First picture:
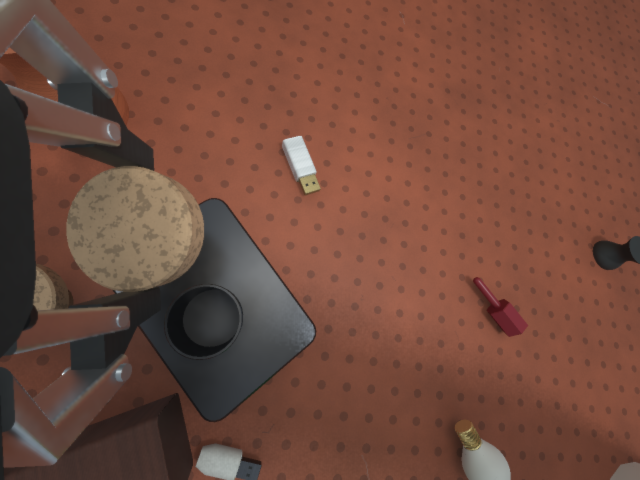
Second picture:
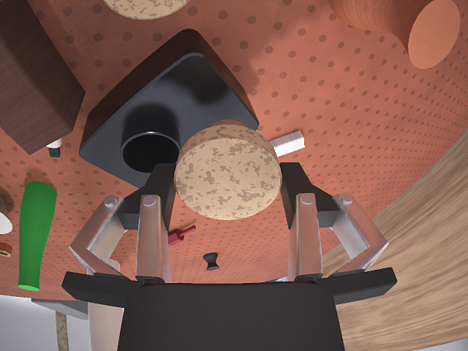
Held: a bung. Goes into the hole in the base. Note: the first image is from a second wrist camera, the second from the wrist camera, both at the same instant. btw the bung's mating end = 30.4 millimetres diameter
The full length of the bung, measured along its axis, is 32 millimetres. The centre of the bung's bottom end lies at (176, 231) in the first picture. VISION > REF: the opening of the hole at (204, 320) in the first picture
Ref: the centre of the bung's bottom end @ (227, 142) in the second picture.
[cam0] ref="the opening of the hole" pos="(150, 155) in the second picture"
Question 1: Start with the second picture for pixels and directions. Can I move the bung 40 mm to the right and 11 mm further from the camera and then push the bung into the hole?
No. That move goes the wrong way. Tilt the bung's tail end 12° to the right and 14° further from the camera, pivoting on its leading end. Move the bung 40 mm to the left and 11 mm further from the camera. Then guide it straight in.
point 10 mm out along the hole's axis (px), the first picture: (200, 322)
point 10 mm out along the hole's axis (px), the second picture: (151, 169)
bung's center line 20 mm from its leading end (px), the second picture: (227, 167)
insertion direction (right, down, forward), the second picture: [-0.22, -0.80, 0.56]
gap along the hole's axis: 9 mm
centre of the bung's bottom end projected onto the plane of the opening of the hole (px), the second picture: (223, 129)
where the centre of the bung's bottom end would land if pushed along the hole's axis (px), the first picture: (180, 236)
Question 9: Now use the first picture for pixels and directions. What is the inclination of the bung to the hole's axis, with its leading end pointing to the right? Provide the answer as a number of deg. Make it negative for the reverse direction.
13
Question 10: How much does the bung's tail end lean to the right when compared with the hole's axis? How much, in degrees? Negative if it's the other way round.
-13
